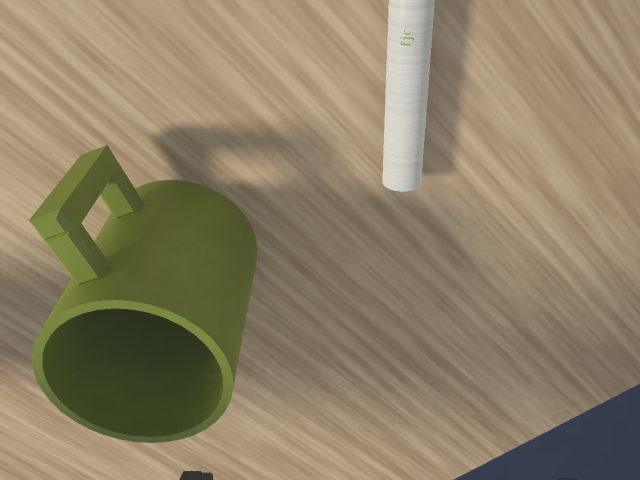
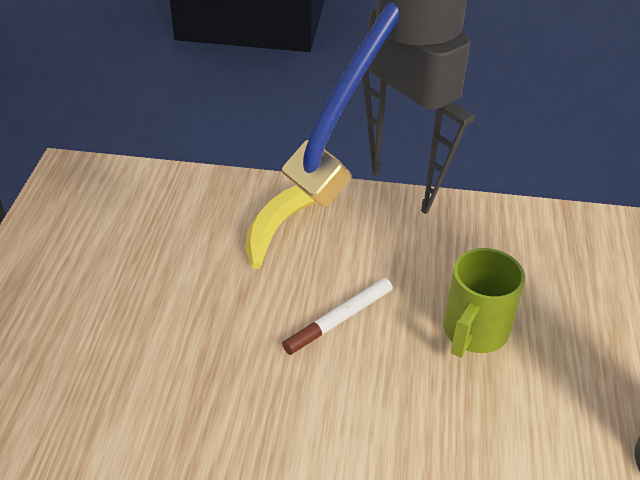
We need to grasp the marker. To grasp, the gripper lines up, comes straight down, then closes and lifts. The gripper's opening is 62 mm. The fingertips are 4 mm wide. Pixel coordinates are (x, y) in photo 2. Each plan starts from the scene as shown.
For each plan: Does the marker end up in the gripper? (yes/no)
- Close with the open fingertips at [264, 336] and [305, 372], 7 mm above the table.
no
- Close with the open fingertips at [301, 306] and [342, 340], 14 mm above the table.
no
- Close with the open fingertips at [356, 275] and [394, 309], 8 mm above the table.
yes
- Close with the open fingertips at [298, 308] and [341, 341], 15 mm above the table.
no
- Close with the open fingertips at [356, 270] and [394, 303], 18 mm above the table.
no
